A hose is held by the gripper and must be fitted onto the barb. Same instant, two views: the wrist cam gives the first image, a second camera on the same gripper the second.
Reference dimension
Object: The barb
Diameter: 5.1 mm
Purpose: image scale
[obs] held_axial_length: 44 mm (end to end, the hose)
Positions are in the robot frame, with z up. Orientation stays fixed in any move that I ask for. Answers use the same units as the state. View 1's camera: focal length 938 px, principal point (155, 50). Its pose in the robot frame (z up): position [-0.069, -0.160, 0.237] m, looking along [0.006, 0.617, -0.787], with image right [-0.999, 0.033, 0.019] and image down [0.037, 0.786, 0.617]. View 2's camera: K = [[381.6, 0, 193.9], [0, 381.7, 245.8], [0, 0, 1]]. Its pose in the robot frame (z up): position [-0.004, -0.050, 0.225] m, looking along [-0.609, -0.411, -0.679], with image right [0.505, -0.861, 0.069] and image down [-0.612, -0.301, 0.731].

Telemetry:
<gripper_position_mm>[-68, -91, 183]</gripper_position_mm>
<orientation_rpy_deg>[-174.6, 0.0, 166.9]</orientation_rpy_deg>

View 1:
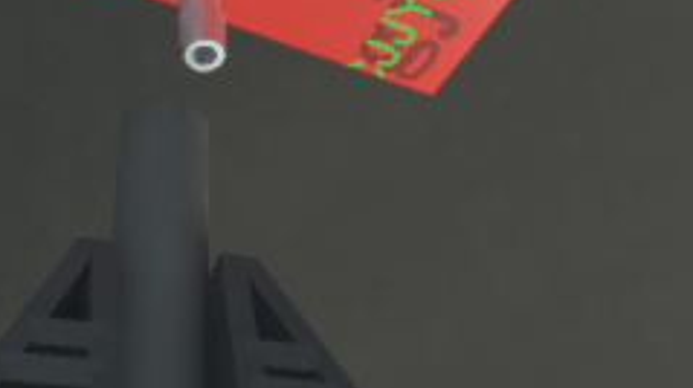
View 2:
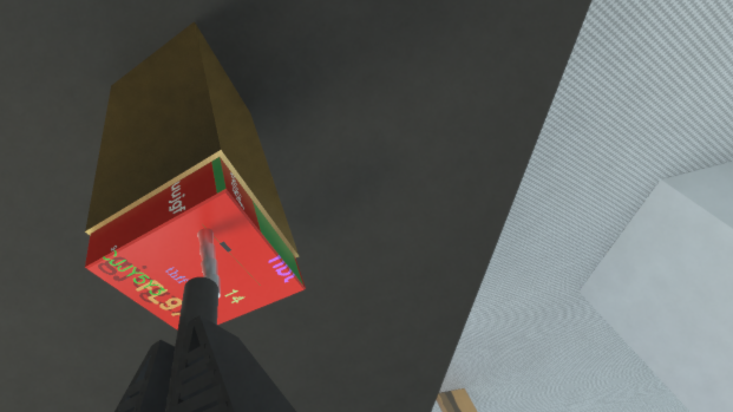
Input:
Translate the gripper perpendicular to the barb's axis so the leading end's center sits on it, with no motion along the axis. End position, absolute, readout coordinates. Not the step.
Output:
[-72, -98, 183]
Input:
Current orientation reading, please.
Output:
[-174.6, 0.0, 166.9]
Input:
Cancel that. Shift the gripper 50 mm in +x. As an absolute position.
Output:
[-18, -91, 183]
